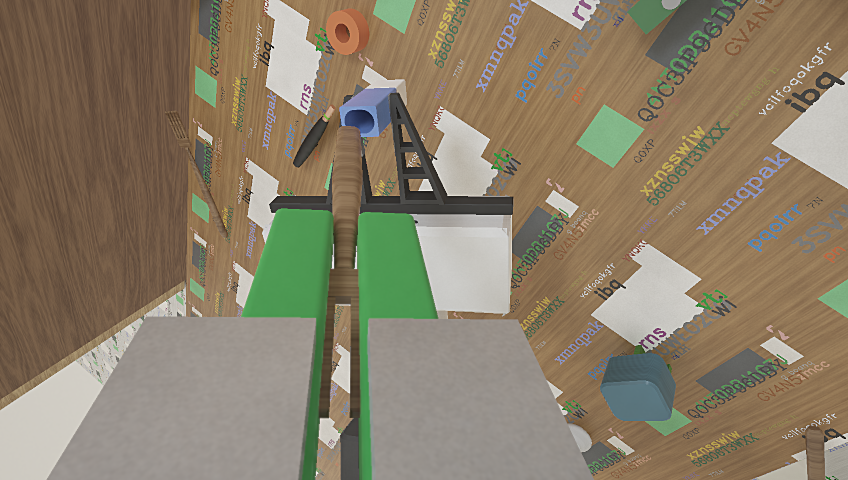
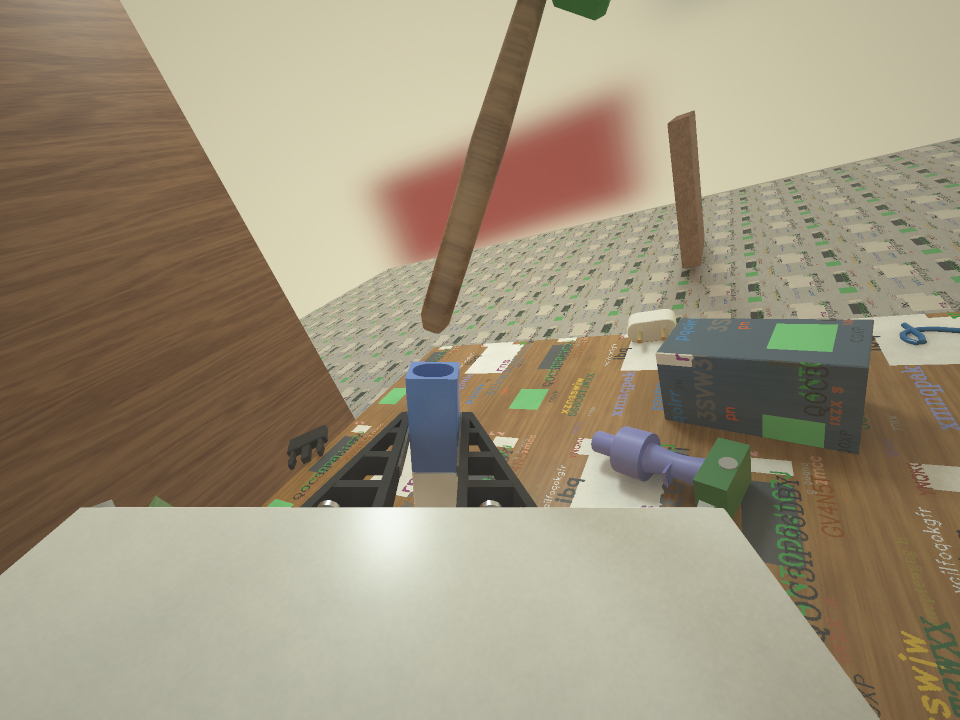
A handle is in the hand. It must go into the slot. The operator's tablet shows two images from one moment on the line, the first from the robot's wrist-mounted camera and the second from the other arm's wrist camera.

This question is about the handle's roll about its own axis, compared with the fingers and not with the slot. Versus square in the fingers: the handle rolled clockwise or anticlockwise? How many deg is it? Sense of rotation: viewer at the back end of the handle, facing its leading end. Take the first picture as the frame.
0 deg
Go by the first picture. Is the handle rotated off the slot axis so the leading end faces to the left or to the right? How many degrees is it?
Left, 18 deg
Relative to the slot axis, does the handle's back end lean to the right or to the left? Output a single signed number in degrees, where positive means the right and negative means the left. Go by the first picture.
18
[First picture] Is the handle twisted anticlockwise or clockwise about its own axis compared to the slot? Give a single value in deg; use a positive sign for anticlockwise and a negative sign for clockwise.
-10
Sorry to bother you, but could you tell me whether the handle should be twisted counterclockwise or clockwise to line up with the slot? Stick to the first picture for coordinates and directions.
Counterclockwise
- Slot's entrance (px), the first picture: [359, 121]
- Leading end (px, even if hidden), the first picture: [349, 131]
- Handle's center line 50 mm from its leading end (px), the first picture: [347, 175]
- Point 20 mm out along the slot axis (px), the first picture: [343, 135]
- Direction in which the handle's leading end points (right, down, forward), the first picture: [-0.12, -0.48, 0.87]
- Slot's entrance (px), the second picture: [433, 370]
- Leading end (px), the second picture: [431, 329]
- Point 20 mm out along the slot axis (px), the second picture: [430, 310]
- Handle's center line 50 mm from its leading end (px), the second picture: [483, 159]
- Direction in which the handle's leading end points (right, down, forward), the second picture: [-0.32, 0.87, 0.39]
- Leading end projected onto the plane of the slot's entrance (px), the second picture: [433, 370]
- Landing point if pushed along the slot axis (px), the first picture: [359, 121]
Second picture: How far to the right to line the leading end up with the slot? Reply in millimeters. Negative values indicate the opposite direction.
0
